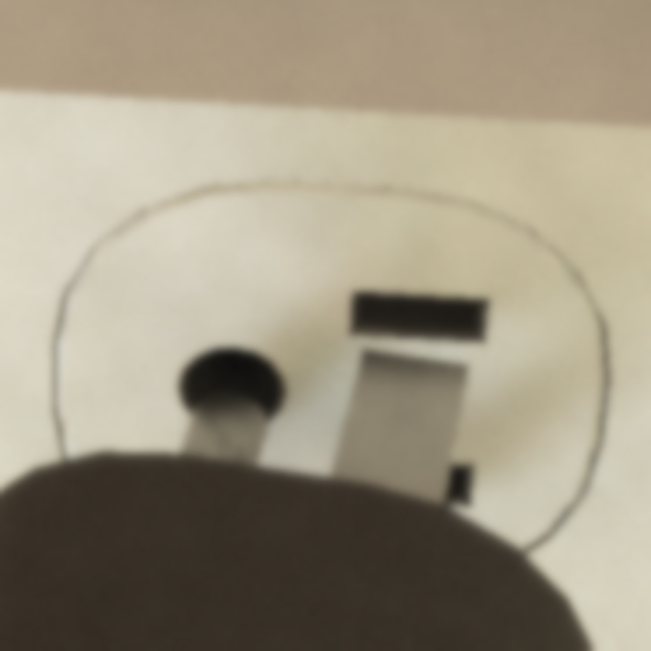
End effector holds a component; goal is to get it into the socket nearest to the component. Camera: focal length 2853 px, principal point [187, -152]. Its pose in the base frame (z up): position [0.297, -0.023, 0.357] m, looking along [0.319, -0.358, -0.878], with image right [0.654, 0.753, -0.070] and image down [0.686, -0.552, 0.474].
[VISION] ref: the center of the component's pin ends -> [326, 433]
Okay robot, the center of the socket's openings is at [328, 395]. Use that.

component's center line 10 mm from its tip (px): [296, 542]
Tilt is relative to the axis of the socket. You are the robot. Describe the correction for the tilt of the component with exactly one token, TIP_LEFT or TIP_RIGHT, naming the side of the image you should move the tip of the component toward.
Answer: TIP_LEFT
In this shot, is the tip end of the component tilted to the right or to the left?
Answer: It's tilted to the right.
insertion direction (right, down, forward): [0.07, -0.47, 0.88]
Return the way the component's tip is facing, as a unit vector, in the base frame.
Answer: [0.10, 0.10, -0.99]
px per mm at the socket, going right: 16.5
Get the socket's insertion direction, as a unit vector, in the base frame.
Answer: [0.00, 0.00, -1.00]
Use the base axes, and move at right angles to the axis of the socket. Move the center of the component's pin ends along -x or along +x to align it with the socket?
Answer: -x
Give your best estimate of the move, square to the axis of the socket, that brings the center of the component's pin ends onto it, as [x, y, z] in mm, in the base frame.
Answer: [-1.4, 1.3, 0.0]
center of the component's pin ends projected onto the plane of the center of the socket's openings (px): [326, 420]
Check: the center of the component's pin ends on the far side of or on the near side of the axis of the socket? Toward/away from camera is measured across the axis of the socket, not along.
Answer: far side
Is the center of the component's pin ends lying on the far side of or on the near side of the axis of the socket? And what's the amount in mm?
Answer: 2 mm to the far side
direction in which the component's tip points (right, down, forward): [0.21, -0.45, 0.87]
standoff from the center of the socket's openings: 1 mm
